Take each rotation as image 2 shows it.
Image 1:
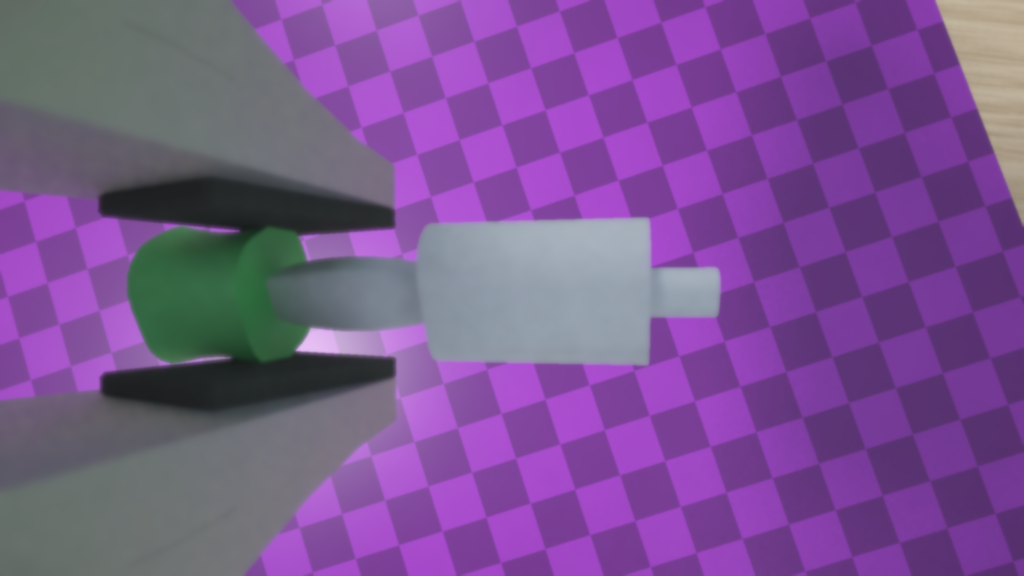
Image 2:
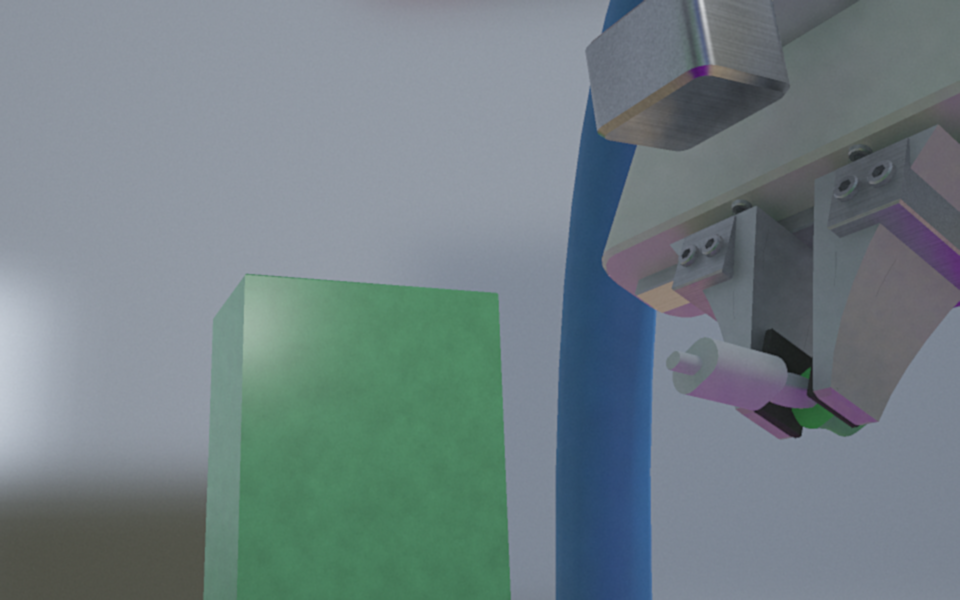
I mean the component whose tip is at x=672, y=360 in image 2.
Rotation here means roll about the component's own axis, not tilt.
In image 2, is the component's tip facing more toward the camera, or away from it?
toward
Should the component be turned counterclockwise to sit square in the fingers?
no
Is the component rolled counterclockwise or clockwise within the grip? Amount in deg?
counterclockwise, 26°
